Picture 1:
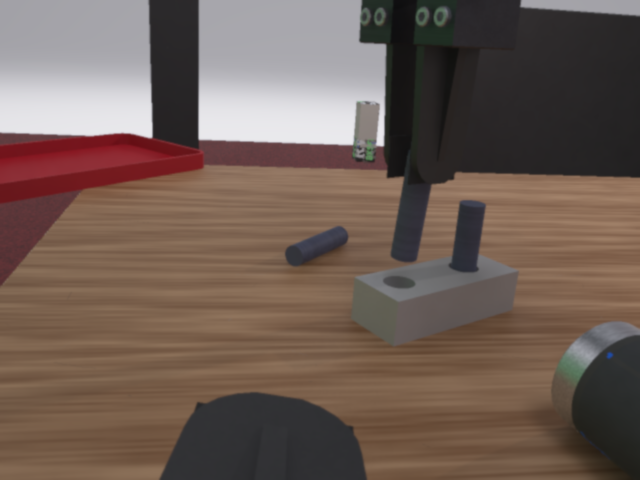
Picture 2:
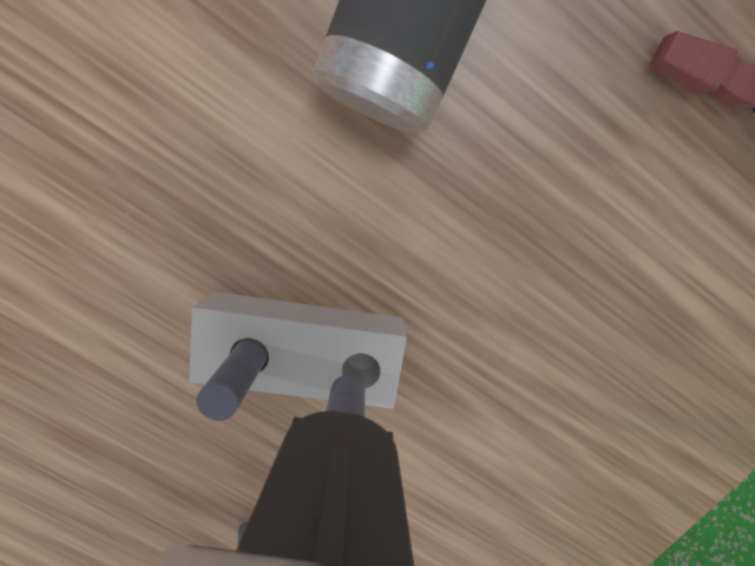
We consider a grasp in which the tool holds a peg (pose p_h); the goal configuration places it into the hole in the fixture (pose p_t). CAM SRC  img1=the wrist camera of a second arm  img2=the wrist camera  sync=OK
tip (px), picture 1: (403, 256)
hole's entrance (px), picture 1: (399, 282)
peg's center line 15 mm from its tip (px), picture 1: (410, 219)
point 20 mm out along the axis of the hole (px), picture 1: (404, 231)
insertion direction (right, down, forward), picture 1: [-0.06, 0.94, 0.32]
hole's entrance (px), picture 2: (361, 371)
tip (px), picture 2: (347, 391)
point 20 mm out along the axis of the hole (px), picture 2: (358, 406)
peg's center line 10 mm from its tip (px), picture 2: (346, 406)
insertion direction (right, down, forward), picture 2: [-0.01, -0.25, 0.97]
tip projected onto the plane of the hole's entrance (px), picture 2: (349, 377)
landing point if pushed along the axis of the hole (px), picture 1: (401, 278)
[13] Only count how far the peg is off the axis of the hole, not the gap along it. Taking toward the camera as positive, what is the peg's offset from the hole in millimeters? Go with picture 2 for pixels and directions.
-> -2.4 mm
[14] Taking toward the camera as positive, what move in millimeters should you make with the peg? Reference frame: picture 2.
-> 2.4 mm
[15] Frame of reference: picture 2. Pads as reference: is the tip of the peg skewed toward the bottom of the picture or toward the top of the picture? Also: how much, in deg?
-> 8° down
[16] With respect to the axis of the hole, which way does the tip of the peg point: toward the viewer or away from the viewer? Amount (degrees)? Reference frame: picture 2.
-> 6° away
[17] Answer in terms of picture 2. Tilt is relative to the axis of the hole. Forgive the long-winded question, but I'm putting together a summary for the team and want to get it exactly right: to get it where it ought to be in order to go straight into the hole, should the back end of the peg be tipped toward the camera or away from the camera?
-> Away
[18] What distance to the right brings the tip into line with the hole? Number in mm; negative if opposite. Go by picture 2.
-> 3.4
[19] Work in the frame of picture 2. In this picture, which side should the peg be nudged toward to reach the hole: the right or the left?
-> It should be nudged toward the right.
